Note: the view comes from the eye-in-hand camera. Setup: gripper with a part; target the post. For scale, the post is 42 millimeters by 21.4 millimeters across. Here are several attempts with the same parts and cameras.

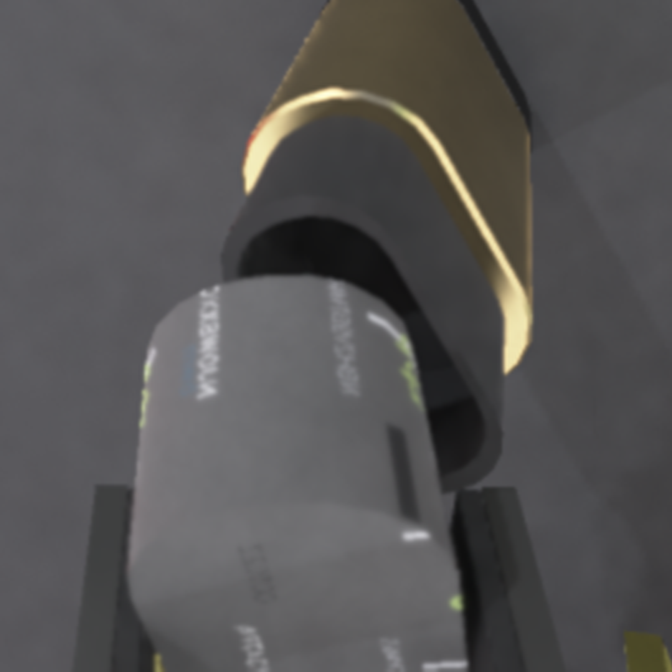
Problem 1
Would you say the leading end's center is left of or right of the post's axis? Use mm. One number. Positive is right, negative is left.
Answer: -4.8
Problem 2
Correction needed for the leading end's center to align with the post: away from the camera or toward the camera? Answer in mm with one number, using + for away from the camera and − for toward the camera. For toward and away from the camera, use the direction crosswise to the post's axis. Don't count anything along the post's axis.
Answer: -4.4
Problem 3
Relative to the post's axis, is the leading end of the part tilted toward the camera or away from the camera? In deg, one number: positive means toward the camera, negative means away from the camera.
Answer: 9
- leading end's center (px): (294, 427)
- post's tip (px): (359, 353)

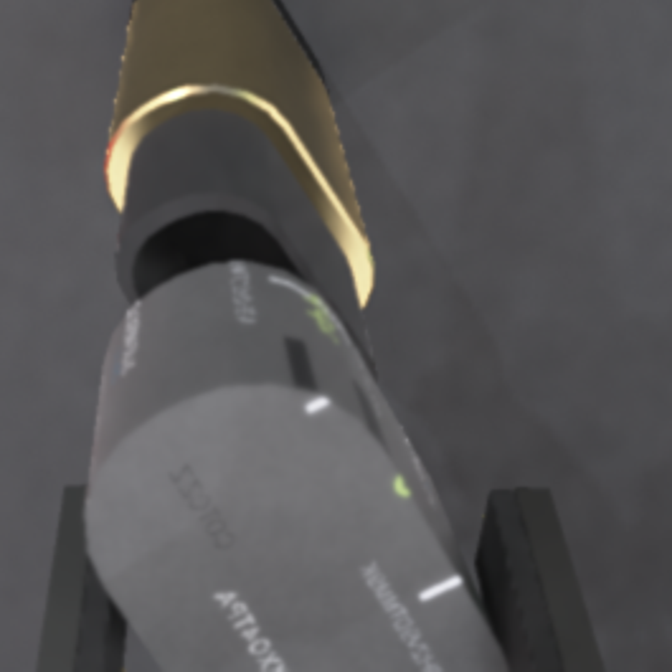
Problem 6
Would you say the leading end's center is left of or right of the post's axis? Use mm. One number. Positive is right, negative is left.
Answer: 1.8
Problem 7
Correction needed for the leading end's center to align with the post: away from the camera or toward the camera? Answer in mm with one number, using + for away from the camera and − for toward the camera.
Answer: -3.8
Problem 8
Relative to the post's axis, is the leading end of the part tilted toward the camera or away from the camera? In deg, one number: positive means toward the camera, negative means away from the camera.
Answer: -12
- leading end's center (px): (275, 450)
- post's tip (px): (250, 328)

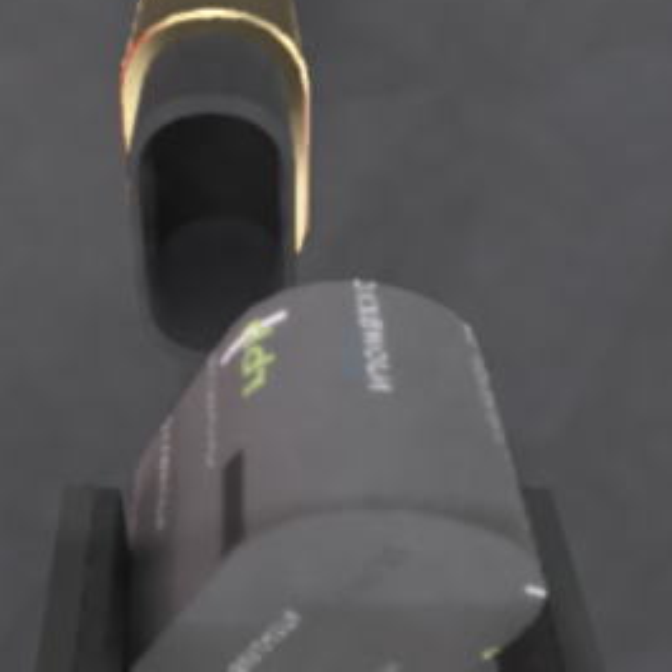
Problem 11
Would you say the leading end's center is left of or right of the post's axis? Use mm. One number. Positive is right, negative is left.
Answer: 9.1
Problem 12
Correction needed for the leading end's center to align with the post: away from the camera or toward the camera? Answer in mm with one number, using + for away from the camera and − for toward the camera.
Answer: -7.3
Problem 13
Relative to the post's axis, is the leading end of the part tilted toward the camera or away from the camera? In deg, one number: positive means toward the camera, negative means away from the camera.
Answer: 11
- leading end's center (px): (297, 427)
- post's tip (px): (214, 240)

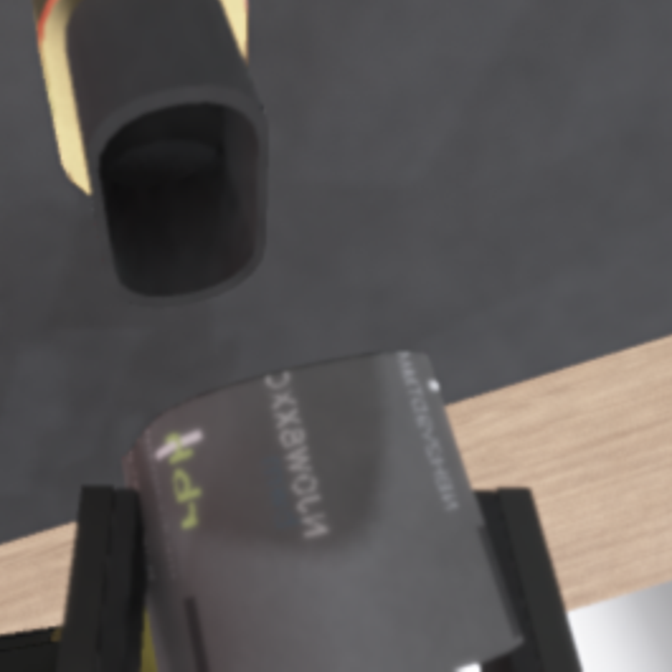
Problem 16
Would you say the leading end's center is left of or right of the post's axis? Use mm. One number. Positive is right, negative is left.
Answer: 2.3
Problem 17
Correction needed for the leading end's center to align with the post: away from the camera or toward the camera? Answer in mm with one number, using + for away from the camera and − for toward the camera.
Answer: -2.8
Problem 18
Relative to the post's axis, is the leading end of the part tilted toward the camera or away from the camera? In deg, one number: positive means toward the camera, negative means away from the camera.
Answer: 17
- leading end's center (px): (260, 414)
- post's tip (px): (182, 209)

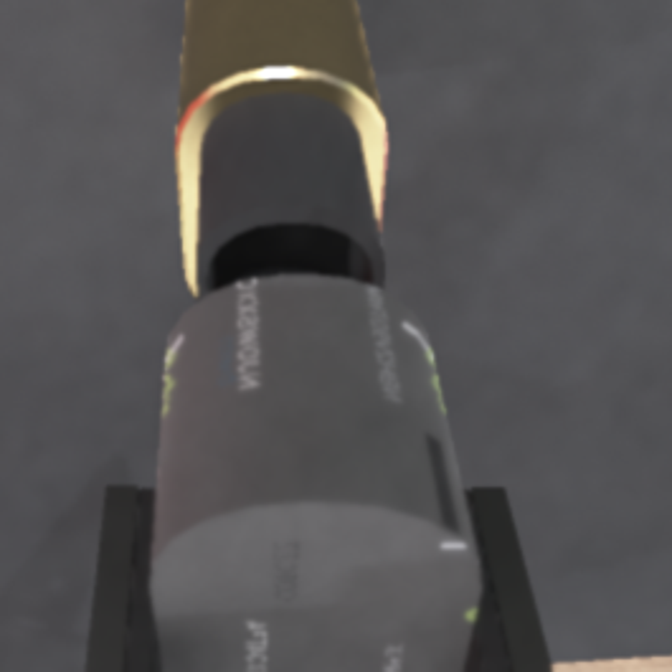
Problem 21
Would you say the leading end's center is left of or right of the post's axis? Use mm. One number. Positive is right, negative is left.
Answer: 0.0
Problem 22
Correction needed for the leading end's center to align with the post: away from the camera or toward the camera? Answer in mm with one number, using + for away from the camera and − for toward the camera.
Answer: 0.0
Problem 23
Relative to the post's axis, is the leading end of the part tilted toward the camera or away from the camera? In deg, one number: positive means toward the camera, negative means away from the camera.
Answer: 0
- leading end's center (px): (295, 427)
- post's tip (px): (289, 336)

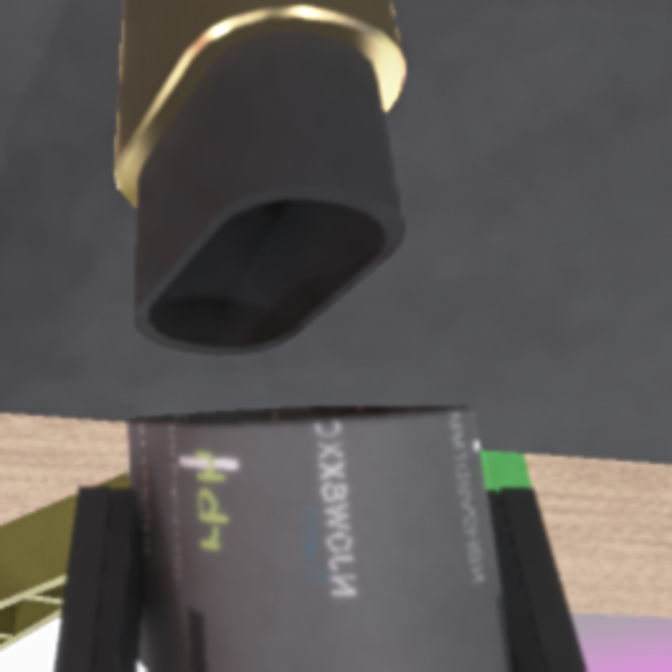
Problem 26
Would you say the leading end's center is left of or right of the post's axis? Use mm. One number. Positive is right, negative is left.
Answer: 1.4
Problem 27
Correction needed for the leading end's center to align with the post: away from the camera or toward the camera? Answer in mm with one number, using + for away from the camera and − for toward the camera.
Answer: 2.2
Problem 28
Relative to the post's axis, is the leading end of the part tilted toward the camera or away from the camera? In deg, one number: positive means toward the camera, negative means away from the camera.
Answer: 21
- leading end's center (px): (279, 412)
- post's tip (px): (258, 282)

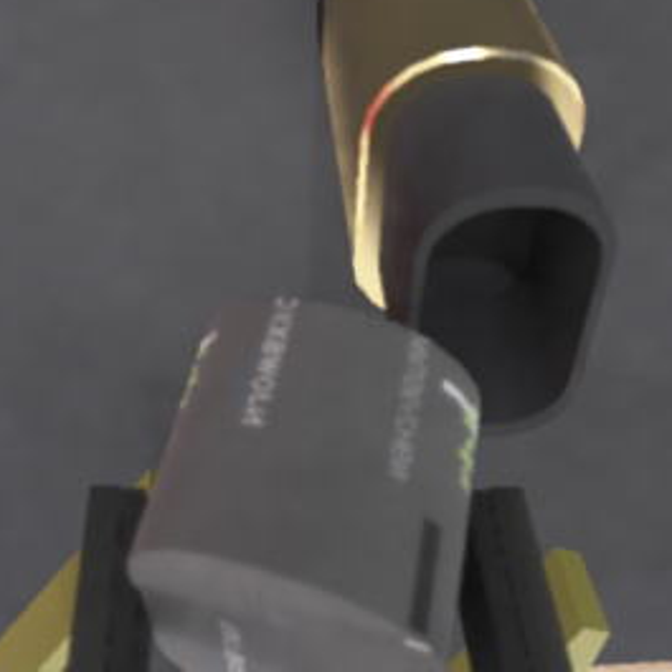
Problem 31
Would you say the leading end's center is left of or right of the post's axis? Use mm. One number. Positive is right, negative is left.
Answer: -19.8
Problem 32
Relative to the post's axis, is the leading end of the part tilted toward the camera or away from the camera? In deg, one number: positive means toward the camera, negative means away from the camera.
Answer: 8
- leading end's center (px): (335, 422)
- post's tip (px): (501, 325)

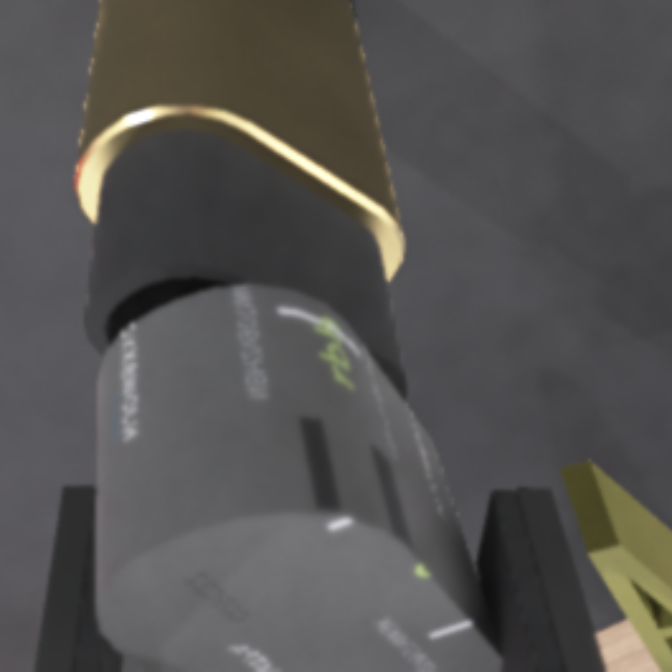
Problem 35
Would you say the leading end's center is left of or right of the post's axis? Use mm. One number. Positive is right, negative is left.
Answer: 2.6
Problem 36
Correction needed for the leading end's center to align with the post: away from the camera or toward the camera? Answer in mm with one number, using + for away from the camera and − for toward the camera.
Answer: 0.7
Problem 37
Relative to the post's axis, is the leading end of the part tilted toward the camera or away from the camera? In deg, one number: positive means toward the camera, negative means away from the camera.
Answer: -5
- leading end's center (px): (277, 427)
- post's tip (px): (251, 362)
